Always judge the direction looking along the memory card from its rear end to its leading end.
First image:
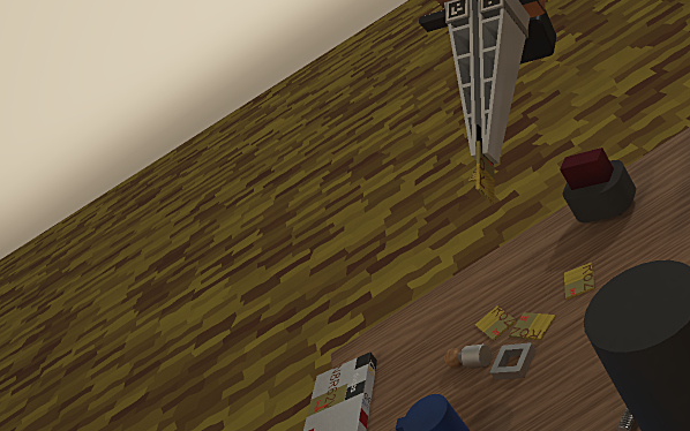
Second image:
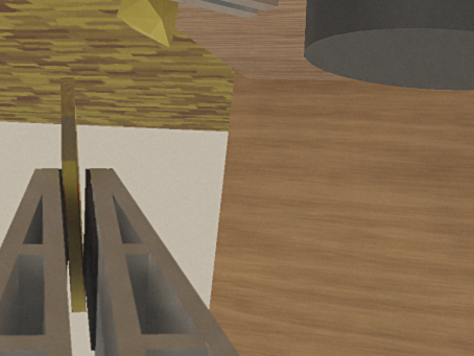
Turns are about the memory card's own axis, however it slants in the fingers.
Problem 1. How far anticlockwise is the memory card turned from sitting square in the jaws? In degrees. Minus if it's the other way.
4.1
